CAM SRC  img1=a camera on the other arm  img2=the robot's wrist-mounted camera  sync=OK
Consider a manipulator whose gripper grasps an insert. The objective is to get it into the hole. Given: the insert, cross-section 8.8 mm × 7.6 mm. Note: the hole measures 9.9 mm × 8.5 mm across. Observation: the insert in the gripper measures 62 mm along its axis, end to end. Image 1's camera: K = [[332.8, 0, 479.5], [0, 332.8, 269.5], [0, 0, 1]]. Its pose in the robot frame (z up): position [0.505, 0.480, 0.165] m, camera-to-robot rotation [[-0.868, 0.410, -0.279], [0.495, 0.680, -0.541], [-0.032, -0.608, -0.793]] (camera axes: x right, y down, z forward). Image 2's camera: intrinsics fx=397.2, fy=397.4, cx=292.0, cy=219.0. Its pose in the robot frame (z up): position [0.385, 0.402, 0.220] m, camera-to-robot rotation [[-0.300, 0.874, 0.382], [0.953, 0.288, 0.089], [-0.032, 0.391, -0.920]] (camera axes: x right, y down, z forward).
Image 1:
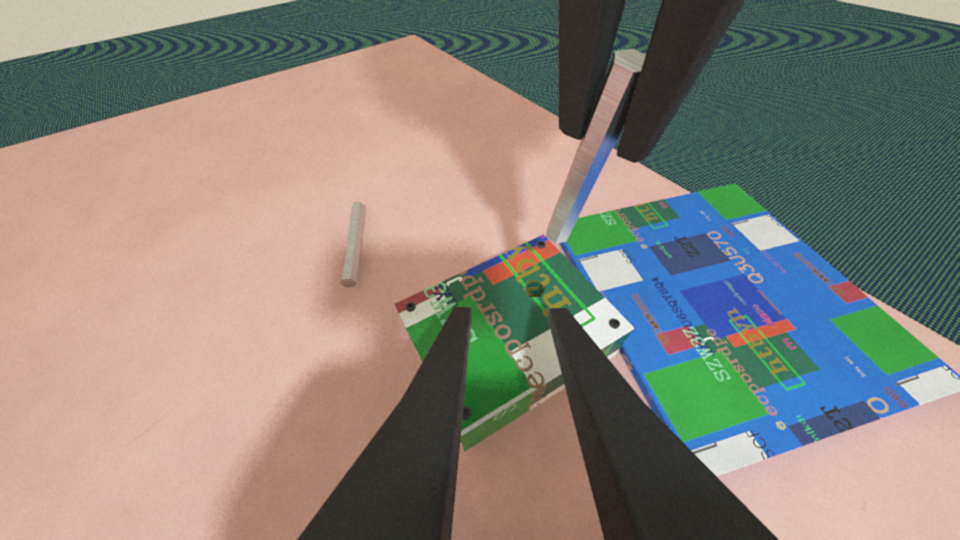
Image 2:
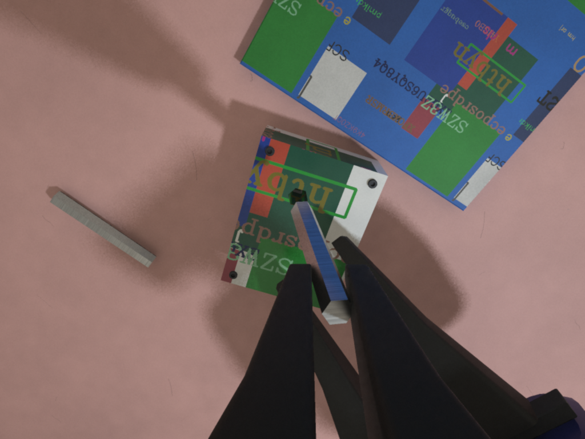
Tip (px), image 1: (556, 234)
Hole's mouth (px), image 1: (534, 288)
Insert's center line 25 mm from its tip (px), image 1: (577, 186)
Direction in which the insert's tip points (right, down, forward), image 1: [-0.05, 0.48, 0.88]
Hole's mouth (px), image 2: (297, 197)
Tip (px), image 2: (301, 210)
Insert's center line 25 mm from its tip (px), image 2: (312, 241)
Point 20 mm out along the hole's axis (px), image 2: (297, 213)
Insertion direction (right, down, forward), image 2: [0.03, -0.39, 0.92]
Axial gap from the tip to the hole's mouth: 31.0 mm
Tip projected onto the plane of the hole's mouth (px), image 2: (302, 185)
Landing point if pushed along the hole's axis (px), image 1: (546, 282)
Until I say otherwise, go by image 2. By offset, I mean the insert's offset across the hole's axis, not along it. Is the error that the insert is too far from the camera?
No
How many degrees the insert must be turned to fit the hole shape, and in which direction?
18° clockwise
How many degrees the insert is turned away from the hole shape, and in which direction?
18° counterclockwise
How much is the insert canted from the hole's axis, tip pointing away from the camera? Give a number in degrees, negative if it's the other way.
-3
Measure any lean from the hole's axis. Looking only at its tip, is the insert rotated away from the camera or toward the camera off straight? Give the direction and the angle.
Toward the camera, 3°
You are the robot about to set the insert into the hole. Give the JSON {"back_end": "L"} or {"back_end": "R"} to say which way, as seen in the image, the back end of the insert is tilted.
{"back_end": "R"}
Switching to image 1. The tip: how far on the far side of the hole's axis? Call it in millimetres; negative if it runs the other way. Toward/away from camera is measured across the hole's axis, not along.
4.3
